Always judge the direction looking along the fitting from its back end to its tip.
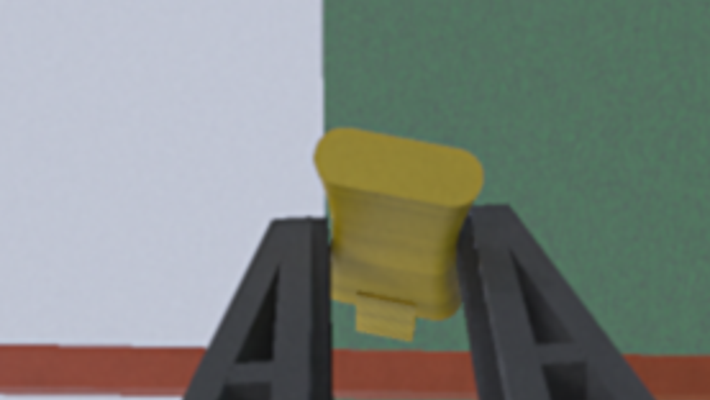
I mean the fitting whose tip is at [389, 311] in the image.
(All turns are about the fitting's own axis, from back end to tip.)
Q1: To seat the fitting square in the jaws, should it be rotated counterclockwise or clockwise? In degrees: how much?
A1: Counterclockwise, 15 degrees
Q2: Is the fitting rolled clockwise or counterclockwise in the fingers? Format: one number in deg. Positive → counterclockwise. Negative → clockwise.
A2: -15
